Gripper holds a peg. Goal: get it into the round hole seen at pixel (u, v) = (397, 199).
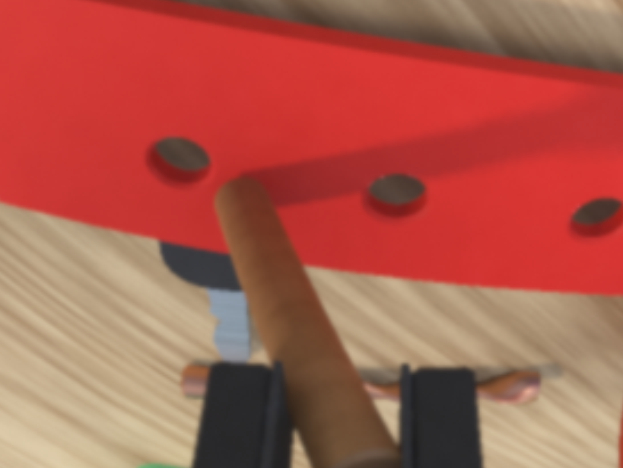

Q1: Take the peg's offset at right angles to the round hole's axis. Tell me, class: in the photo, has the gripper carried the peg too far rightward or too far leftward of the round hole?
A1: It has carried it too far leftward.

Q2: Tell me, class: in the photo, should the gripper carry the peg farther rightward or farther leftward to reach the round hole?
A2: It should carry it farther rightward.

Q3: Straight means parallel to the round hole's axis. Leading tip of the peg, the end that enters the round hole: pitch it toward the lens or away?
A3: Toward the lens

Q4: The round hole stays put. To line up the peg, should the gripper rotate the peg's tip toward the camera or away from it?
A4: Rotate the tip 18° toward the camera.

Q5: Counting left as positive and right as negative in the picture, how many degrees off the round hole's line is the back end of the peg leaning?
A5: -19°

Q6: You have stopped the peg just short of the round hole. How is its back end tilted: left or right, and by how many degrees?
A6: Right, 19°
